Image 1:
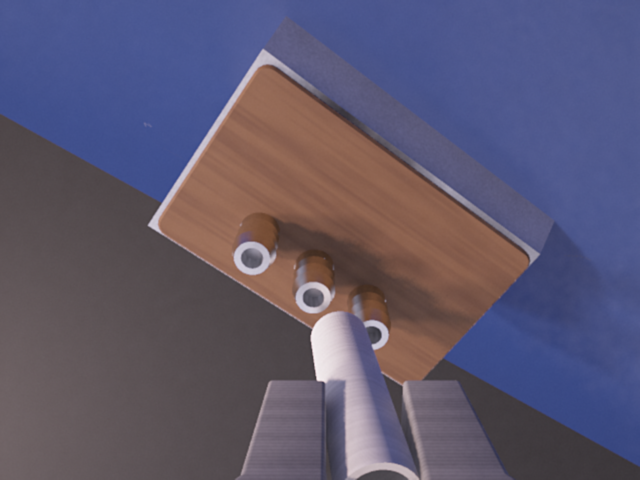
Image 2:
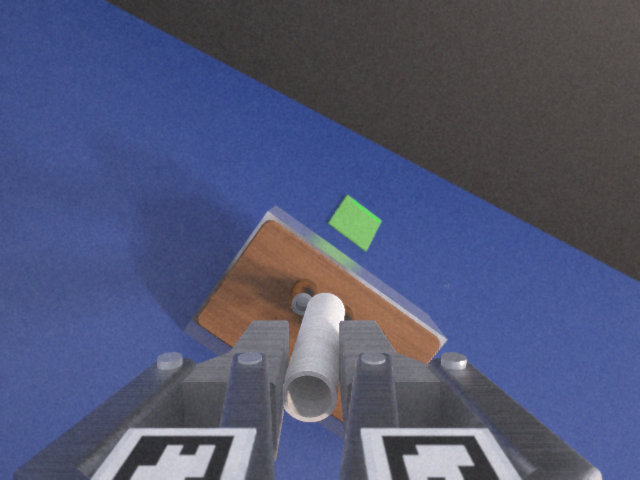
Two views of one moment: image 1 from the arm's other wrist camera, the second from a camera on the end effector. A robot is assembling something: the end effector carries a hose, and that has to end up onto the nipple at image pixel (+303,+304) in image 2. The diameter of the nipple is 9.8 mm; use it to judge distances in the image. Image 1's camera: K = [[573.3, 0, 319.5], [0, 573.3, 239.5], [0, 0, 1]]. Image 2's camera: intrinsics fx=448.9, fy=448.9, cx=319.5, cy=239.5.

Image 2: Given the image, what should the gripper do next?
Swing the hose's rear end 5 degrees right and 5 degrees to the near side, pivoting on its leading end. Shift the hose 7.4 mm left and 1.0 mm to the near side. Then slide it straight on.
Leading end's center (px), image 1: (339, 336)
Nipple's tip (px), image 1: (371, 335)
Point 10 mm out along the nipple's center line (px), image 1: (375, 360)
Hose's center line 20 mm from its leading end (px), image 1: (351, 384)
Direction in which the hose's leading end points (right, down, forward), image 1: [-0.08, -0.29, 0.95]
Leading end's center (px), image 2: (325, 310)
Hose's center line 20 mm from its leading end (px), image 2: (320, 337)
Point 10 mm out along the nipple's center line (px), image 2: (301, 313)
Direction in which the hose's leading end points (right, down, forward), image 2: [0.09, -0.22, 0.97]
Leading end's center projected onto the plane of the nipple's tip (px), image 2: (325, 308)
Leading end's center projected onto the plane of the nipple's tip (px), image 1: (339, 330)
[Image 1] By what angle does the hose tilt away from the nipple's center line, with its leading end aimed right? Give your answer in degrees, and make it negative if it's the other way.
-5
